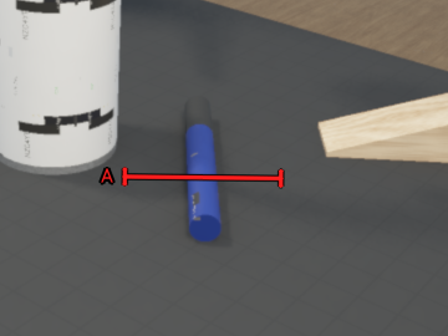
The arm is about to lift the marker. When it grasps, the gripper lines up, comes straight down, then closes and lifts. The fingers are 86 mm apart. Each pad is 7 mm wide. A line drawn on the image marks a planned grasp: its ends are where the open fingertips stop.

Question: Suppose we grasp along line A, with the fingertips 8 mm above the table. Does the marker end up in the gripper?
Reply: Yes.
